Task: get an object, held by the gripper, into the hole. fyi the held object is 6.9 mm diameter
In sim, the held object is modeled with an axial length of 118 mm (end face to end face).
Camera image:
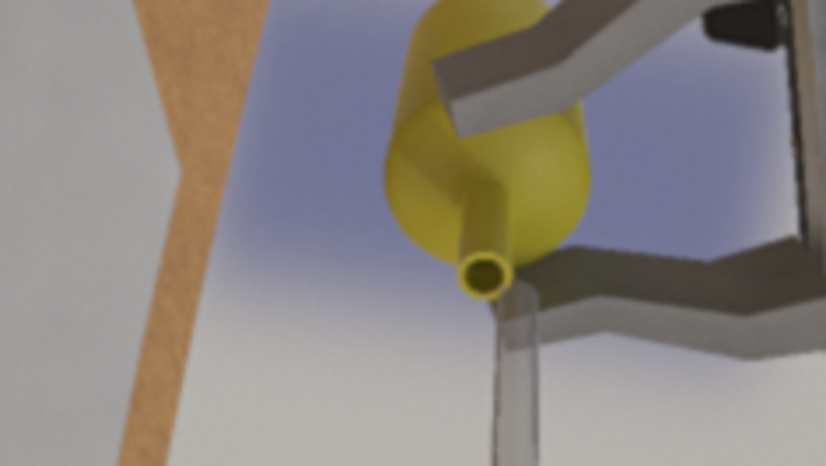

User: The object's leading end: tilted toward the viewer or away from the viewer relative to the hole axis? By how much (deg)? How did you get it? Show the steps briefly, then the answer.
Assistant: If it were straight, the object would be seen about 32° from end-on
It's seen about 31° from end-on
Its back end leans 32 - 31 = 1° toward the viewer, so its leading end points away from the viewer
=> away, 1°
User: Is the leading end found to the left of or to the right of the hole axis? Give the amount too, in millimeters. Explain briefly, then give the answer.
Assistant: Leading end at (517, 298), hole at (484, 276)
Gap along the axis ≈ 25.9 mm
Pushed straight in, it lands at (516, 225)
Its miss has a component of 31.4 px to the right
Scale that way ≈ 5.28 px/mm
Offset = 31.4 / 5.28 = 5.9 mm
=> right, 5.9 mm
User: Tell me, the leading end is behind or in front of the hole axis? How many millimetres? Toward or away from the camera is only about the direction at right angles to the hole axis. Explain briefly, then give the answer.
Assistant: Leading end at (517, 298), hole at (484, 276)
Gap along the axis ≈ 25.9 mm
Pushed straight in, it lands at (516, 225)
Its miss has a component of 50.7 px toward the viewer
Scale that way ≈ 4.6 px/mm
Offset = 50.7 / 4.6 = 11.0 mm
=> in front, 11.0 mm
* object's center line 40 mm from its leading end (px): (515, 442)
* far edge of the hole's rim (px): (484, 293)
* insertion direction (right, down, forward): [0.00, -0.58, 0.81]
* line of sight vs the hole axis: 31°
